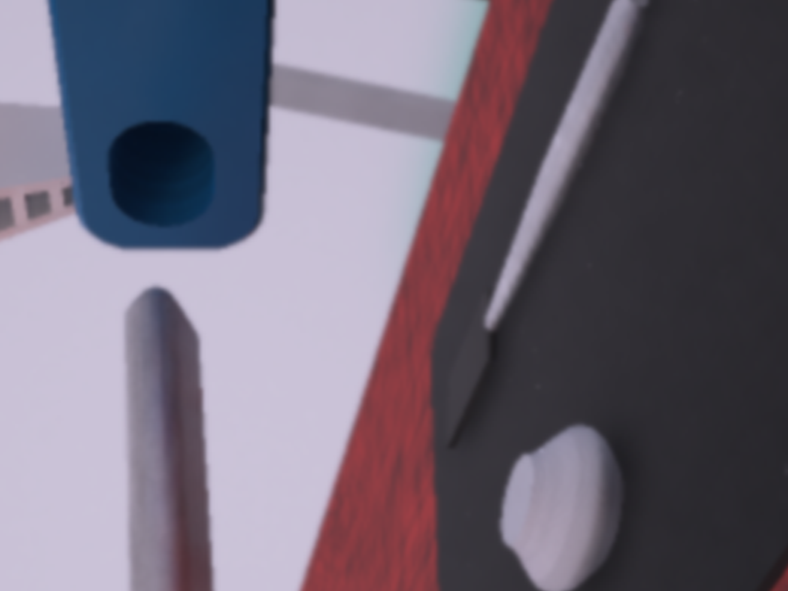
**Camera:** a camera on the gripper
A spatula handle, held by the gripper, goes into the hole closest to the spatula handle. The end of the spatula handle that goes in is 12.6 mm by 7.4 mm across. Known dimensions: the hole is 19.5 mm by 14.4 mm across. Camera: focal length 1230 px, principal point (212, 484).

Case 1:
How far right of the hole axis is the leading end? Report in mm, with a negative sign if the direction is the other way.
0.5
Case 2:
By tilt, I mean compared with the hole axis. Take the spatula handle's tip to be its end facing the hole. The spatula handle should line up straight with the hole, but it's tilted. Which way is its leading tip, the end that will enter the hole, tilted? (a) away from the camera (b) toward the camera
a
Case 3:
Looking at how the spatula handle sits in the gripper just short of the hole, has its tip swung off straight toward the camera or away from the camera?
Its tip has swung 2° away from the camera.
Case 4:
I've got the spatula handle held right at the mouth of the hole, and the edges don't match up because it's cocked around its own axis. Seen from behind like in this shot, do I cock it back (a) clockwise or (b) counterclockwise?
a
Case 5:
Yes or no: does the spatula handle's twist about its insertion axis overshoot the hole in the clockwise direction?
No
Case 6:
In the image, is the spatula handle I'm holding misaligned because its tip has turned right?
No
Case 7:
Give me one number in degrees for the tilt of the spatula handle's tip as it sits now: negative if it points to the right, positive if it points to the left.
+3°
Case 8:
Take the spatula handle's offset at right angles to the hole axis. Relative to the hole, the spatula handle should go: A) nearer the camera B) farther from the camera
A
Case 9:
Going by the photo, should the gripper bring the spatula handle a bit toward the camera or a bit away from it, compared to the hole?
A bit toward the camera, 5.0 mm.
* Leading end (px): (161, 305)
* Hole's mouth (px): (161, 176)
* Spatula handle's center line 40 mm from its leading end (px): (171, 571)
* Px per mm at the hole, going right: 7.4
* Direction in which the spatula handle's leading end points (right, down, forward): [-0.05, -0.83, 0.55]
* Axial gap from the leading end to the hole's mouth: 18.3 mm
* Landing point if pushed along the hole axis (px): (164, 203)
